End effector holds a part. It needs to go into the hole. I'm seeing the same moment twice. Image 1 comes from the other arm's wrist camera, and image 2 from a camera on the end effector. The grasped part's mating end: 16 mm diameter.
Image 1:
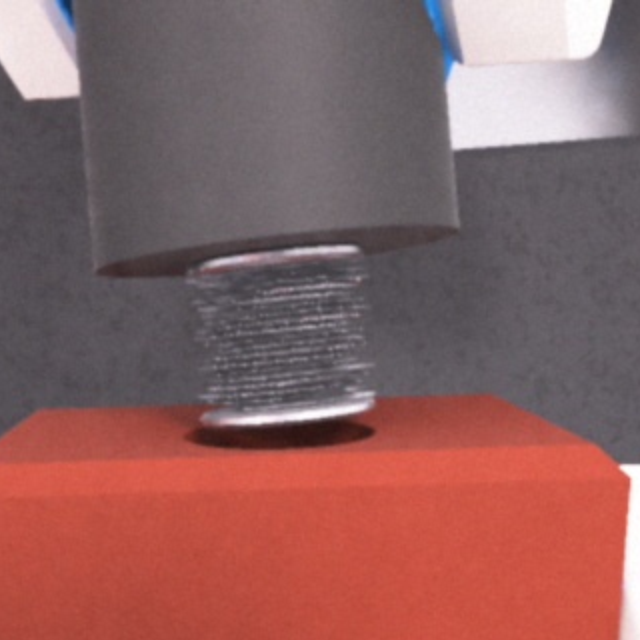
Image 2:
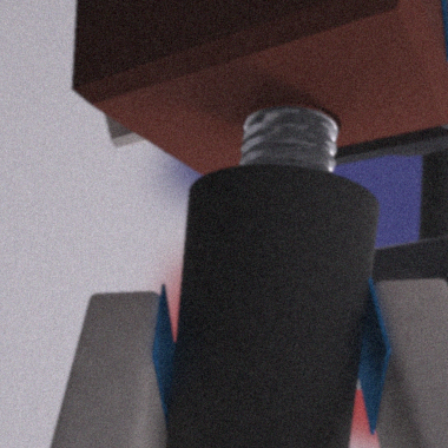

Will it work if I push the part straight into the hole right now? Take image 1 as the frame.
No. Swing the part's tail end 4° right and 4° to the near side, pivoting on its leading end. Move the part 0.8 mm left and 2.6 mm to the near side. Then guide it straight in.
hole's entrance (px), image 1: [278, 433]
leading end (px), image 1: [287, 418]
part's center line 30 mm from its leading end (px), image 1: [256, 54]
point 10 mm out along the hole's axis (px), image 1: [276, 314]
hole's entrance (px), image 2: [292, 128]
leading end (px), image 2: [290, 125]
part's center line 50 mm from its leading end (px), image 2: [258, 426]
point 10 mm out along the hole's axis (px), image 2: [291, 184]
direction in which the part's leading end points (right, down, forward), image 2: [0.11, -0.98, 0.14]
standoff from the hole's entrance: 0.9 mm
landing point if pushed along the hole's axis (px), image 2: [291, 120]
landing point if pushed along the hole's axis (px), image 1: [288, 428]
